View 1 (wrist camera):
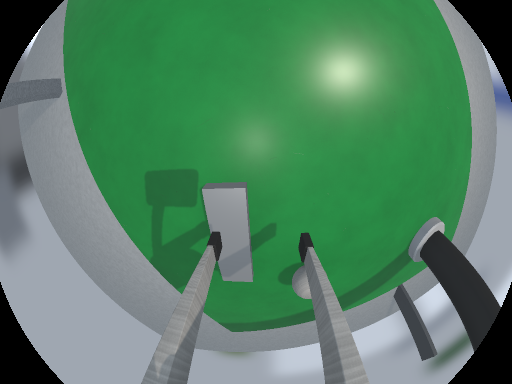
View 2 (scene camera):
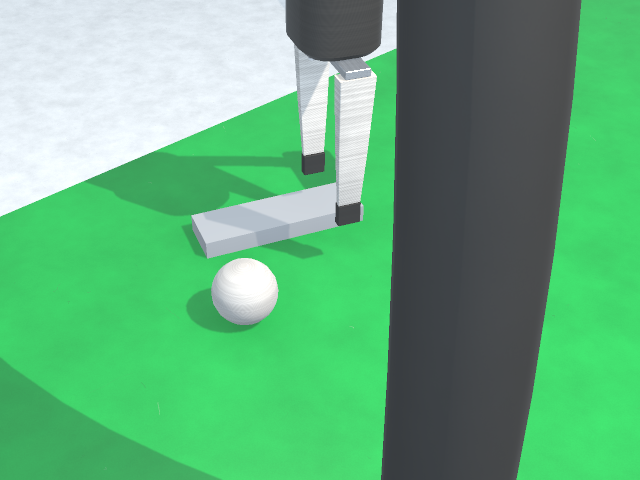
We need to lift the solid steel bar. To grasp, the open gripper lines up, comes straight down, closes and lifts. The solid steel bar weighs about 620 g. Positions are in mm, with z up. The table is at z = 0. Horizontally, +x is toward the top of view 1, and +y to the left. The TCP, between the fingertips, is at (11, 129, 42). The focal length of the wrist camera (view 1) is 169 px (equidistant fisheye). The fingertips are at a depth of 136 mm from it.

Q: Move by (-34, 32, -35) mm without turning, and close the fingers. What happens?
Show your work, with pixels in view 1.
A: Open fingertips: (204, 240) and (261, 243)
Their height above the table: 8 mm
Way in: clear.
The fingers overlap it by 7 mm from their tips.
Width at the pads: 40 mm
Once gripped, the pads press on it head-on.
Weight: about 620 g
Center of mass: (232, 241), 2 mm horizontally from the middle of where it's gripped
The pads can hold that.
Answer: It's held firmly, and lifts cleanly.
